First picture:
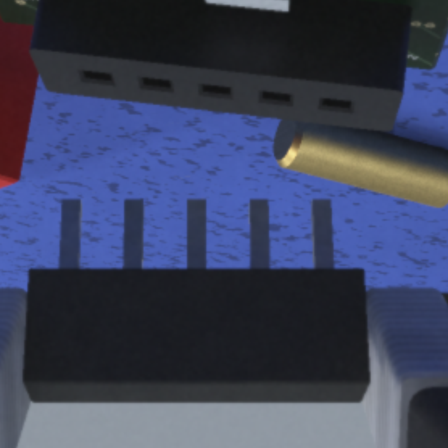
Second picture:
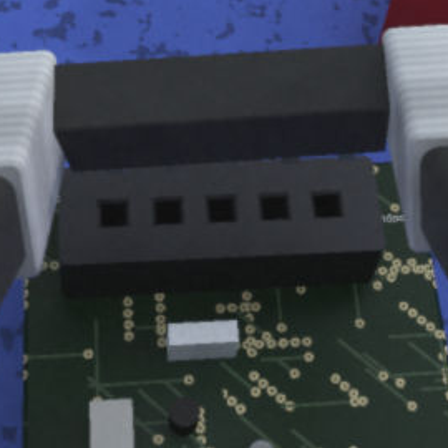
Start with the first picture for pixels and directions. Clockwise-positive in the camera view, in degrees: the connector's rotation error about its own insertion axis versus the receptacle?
2°
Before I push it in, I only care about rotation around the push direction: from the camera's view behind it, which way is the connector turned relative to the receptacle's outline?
Clockwise
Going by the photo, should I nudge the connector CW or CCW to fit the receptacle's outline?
Nudge it 2° CCW.
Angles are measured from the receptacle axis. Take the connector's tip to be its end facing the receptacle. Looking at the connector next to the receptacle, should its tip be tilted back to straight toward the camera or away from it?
Its tip should be tilted back toward the camera.
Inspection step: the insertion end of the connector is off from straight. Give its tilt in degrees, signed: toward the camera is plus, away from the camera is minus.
-9°
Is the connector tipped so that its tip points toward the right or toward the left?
Its tip points toward the left.
